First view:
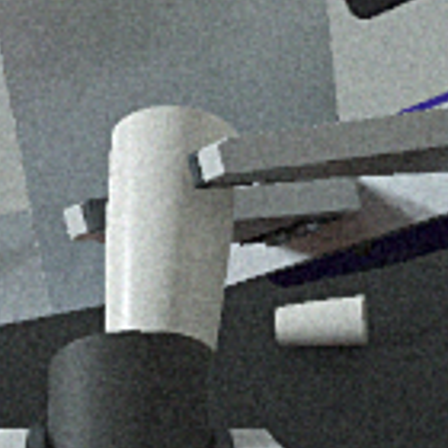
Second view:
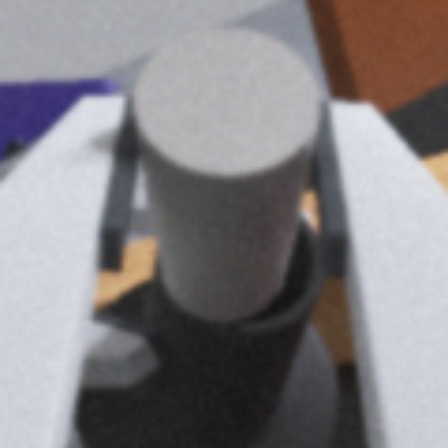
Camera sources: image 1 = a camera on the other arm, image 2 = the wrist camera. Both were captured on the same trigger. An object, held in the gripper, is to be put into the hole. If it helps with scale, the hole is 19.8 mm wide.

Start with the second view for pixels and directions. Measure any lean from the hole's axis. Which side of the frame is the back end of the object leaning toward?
Left
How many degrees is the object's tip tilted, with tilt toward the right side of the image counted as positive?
6°
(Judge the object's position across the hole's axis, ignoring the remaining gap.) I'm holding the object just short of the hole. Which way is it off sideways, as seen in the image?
Left.
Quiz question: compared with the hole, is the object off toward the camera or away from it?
Toward it
